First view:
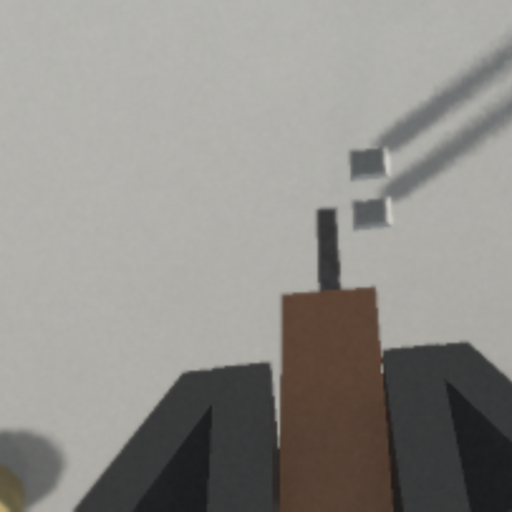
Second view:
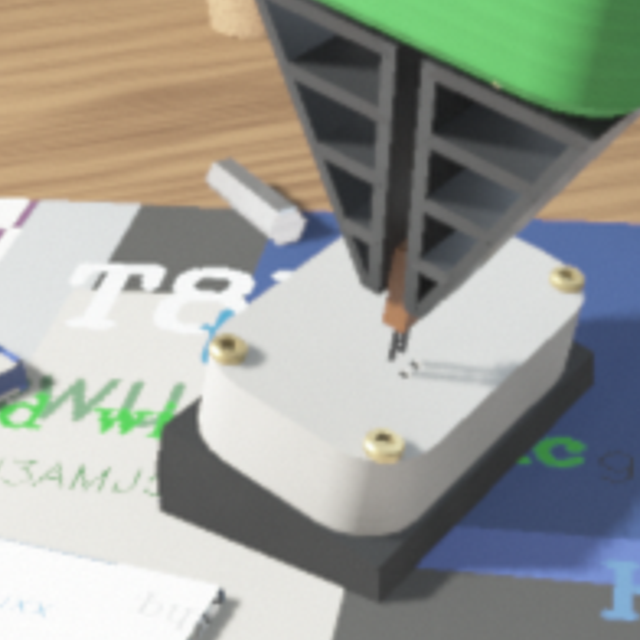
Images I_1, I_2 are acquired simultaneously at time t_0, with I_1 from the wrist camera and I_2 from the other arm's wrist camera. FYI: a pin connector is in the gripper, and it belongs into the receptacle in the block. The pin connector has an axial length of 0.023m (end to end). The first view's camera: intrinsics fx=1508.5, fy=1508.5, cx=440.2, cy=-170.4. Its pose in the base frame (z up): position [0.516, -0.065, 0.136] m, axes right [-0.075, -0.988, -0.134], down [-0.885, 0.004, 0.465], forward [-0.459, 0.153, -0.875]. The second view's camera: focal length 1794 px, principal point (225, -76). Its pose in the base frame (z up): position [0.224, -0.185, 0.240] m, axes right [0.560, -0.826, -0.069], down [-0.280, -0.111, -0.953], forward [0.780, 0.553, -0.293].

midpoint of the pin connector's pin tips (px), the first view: (328, 241)
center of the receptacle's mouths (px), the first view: (370, 189)
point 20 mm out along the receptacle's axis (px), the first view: (409, 504)
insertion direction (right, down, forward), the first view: [-0.12, -0.46, 0.88]
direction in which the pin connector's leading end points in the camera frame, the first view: [-0.09, -0.44, 0.89]
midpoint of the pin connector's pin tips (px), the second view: (396, 355)
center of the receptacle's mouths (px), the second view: (410, 369)
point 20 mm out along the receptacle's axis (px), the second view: (432, 276)
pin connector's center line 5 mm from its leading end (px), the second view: (401, 332)
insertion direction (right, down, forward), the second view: [-0.13, 0.89, 0.44]
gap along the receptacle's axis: 2 mm
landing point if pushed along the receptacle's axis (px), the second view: (394, 365)
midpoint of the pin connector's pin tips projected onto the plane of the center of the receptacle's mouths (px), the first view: (326, 213)
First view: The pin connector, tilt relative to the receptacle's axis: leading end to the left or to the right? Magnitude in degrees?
right, 1.6°
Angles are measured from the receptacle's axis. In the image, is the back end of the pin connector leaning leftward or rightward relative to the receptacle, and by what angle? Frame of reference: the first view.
Leftward, 1.6°
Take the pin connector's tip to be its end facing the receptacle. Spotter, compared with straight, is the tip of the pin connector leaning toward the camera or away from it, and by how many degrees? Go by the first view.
Away from the camera, 1.6°
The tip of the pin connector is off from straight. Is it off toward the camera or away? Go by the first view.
away
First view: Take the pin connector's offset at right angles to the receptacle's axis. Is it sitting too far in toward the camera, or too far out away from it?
Too far out away from it
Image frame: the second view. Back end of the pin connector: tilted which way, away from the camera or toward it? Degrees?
Away from the camera, 2.1°
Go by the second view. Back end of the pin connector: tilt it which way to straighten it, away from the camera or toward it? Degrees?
Toward the camera, 2.1°
